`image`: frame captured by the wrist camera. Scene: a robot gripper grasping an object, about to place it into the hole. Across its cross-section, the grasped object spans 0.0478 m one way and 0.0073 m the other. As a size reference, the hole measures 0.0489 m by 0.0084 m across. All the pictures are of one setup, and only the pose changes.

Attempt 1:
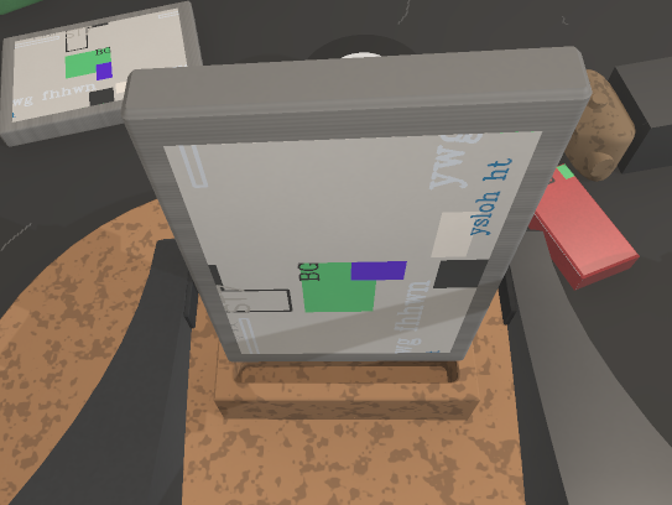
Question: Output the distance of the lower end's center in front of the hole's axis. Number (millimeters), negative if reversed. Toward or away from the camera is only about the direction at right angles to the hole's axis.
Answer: 0

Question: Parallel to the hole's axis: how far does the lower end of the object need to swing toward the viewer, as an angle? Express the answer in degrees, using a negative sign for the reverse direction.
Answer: 0.0

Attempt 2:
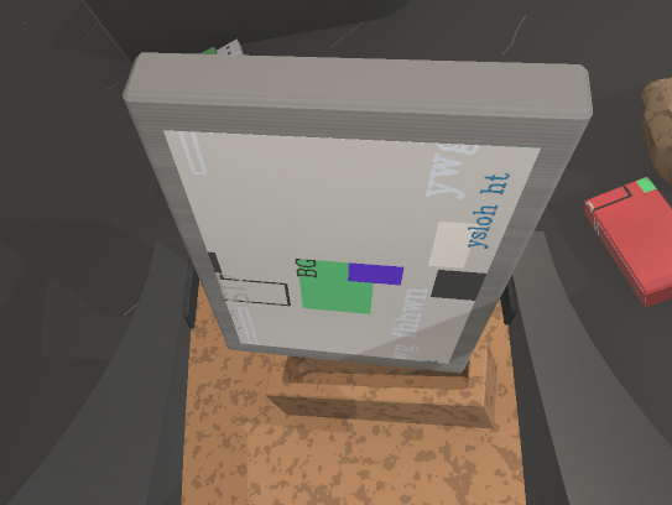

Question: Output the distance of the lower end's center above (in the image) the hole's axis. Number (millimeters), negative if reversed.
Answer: -9

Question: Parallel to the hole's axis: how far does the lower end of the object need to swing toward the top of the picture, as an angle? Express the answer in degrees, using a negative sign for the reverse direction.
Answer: -6.4

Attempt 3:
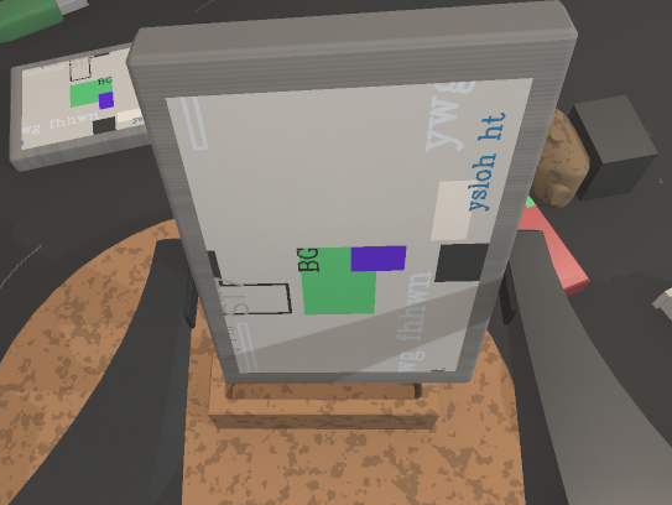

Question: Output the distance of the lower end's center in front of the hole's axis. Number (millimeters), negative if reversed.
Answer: 8

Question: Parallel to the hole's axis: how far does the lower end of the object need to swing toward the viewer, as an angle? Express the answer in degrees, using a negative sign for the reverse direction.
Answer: -12.0

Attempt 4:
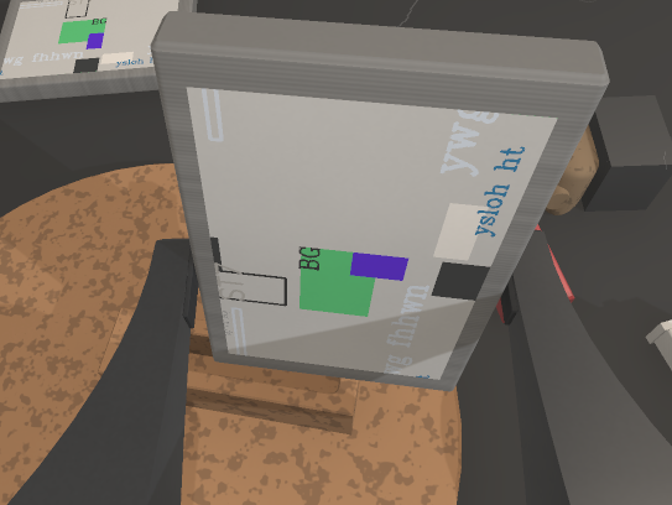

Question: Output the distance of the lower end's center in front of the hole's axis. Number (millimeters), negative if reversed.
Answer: 10

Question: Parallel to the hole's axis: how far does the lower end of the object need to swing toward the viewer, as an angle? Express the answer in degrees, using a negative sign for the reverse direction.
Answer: -5.8
